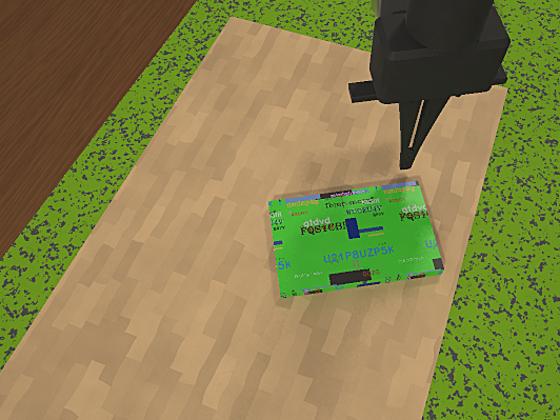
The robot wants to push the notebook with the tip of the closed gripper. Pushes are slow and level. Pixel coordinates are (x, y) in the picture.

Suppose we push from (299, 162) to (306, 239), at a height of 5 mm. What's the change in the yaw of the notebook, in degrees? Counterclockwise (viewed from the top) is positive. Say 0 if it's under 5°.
23

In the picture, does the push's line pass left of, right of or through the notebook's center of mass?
Left of it

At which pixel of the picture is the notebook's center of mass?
(352, 236)
